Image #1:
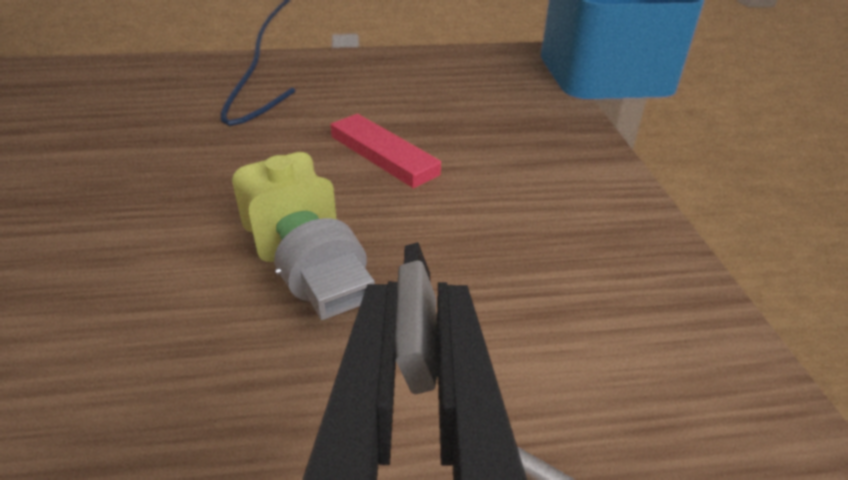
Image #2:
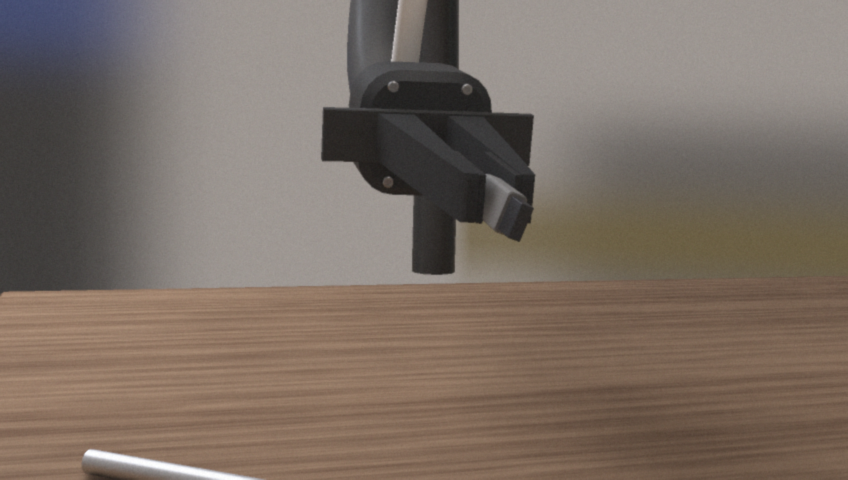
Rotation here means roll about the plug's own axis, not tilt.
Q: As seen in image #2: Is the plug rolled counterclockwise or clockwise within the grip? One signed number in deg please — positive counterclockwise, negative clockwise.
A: -19.0
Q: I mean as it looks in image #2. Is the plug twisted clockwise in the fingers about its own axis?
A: Yes
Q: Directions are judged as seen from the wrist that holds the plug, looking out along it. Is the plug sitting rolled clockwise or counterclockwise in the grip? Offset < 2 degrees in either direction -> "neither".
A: Counterclockwise
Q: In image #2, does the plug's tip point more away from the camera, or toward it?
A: Toward
